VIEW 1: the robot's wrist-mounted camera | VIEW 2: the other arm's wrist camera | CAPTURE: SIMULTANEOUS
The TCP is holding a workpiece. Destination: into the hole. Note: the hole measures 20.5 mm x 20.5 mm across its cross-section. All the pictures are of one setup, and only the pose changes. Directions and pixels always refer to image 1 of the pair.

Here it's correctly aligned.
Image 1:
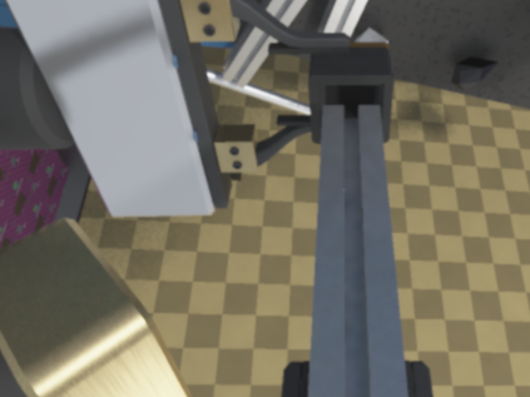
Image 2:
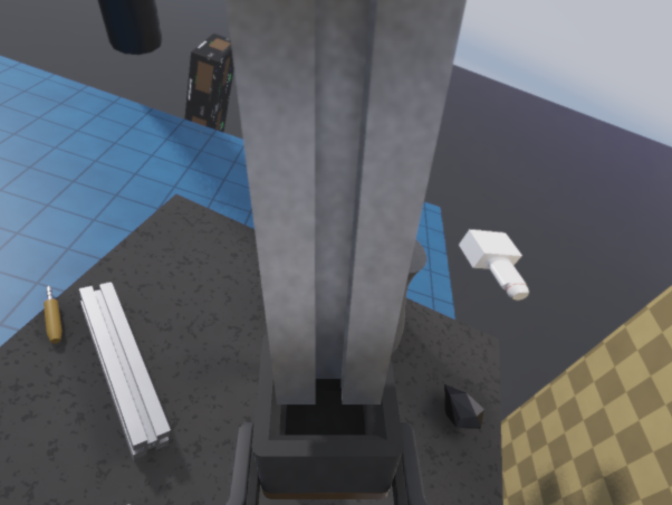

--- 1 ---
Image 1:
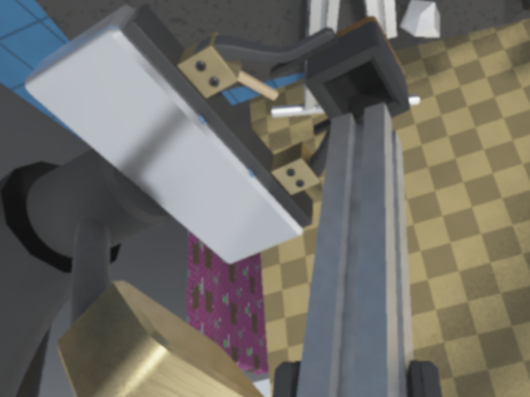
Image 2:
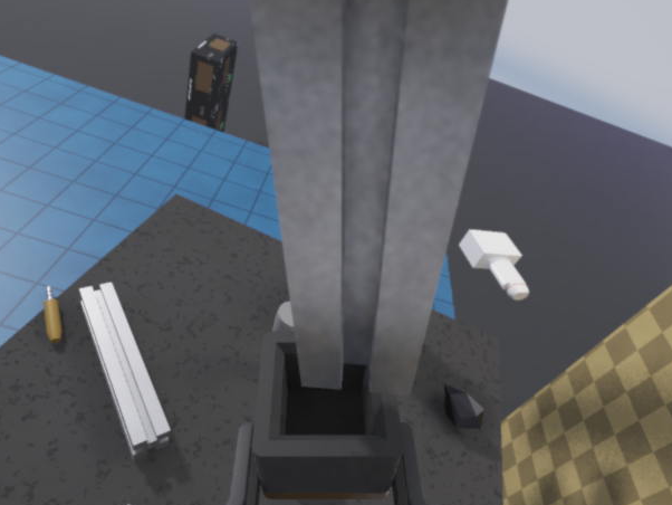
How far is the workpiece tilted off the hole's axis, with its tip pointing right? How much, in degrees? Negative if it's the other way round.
3

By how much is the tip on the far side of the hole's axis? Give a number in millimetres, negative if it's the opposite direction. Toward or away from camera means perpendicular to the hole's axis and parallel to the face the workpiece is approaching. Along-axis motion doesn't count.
5

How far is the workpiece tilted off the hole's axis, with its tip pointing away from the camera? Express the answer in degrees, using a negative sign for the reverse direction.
1

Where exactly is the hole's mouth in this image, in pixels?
(359, 95)
